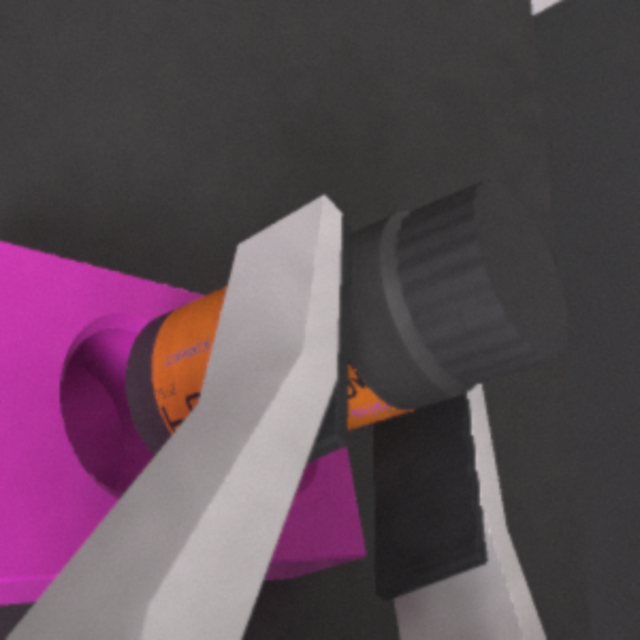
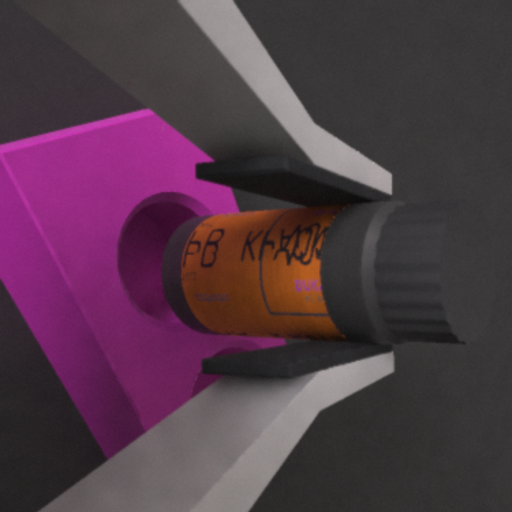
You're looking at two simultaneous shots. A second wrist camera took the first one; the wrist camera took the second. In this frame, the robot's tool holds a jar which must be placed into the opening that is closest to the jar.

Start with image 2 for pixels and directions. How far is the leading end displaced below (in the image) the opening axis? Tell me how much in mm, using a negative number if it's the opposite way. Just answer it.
+3.1
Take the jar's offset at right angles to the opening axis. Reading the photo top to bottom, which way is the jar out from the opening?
Toward the bottom
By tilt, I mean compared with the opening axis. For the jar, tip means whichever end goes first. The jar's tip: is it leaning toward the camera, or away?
away
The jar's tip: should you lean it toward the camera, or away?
toward
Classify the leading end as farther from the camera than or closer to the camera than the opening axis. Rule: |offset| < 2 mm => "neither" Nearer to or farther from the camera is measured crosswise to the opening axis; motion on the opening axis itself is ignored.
neither
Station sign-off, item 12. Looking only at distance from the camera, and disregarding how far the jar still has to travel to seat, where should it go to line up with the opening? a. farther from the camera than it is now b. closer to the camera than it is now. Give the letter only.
b
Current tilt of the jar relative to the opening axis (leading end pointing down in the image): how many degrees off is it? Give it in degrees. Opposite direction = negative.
0
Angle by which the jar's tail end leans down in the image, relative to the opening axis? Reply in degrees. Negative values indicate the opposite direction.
0
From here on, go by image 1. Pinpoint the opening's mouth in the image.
(137, 404)
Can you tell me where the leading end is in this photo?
(179, 394)
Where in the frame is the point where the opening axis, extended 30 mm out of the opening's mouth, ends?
(275, 345)
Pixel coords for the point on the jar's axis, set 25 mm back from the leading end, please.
(294, 351)
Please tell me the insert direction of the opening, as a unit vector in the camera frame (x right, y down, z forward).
[-0.81, 0.43, 0.41]
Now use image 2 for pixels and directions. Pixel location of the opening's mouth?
(180, 262)
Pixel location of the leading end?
(207, 275)
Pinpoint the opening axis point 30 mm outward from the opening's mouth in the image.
(287, 259)
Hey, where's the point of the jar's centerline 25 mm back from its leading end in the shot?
(293, 274)
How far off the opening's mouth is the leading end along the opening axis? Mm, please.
6.4 mm
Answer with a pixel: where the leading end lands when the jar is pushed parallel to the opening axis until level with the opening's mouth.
(186, 275)
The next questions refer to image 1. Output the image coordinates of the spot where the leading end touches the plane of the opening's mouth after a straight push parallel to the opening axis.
(152, 406)
